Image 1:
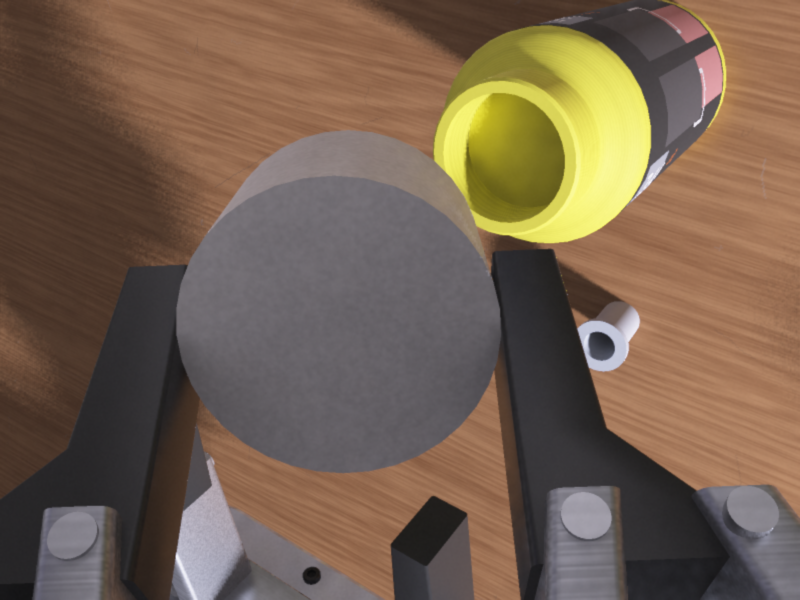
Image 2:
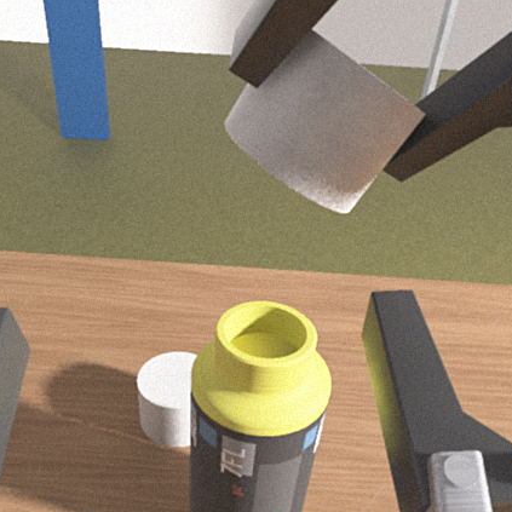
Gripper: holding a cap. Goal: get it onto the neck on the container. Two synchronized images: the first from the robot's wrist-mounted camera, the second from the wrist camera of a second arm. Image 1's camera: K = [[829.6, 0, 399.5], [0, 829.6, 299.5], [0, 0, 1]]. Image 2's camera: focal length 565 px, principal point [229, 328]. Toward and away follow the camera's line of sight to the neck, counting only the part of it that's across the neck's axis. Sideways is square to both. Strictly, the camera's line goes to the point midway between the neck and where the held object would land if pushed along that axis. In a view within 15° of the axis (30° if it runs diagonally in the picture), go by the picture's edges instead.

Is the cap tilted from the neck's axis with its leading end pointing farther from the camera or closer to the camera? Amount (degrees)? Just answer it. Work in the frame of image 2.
Closer, 10.3°

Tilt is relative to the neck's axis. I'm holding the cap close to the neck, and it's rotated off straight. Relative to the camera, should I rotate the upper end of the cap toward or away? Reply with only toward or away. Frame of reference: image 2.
toward

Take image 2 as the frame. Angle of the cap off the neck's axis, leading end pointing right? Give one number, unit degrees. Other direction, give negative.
-28.4

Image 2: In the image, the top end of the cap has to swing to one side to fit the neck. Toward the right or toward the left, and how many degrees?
Toward the left, 28.4°

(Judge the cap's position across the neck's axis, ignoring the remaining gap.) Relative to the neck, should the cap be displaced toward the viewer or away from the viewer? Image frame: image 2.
Away from the viewer

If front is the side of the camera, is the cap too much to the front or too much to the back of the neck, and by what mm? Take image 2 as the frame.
Too much to the front, 2.3 mm.
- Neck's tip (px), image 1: [502, 159]
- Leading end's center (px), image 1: [351, 258]
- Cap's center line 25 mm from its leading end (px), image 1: [339, 328]
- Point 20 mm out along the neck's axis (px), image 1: [456, 184]
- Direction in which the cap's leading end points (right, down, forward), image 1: [0.00, -0.37, 0.93]
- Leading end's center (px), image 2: [288, 166]
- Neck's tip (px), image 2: [266, 330]
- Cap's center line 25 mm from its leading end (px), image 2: [353, 71]
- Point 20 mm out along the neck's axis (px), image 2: [272, 276]
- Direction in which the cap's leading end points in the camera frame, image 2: [-0.54, 0.71, 0.46]
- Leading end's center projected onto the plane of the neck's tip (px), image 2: [267, 335]
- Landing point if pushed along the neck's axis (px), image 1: [501, 171]

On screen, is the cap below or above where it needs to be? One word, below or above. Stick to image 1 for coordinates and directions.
below

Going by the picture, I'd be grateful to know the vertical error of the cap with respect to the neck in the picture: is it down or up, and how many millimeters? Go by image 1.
Down, 2.0 mm

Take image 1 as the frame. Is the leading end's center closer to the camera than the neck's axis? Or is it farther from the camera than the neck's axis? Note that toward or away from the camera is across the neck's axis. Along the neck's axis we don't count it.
Farther
